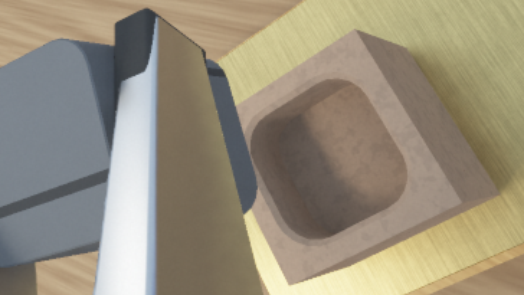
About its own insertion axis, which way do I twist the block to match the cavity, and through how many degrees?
Counterclockwise, through 12.3 degrees.
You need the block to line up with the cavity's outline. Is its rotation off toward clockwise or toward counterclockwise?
It's off toward clockwise.
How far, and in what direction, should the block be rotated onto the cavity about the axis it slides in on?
12.3 degrees counterclockwise
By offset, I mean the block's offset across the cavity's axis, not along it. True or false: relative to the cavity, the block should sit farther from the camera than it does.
True
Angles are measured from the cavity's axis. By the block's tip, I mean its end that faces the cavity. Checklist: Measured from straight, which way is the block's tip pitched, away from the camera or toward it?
The tip is pitched 1.9° toward the camera.
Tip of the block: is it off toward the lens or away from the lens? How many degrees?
Toward the lens, 1.9°
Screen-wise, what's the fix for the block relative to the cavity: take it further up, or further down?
Take it further down on the screen.
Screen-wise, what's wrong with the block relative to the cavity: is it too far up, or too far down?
It's too far up on the screen.
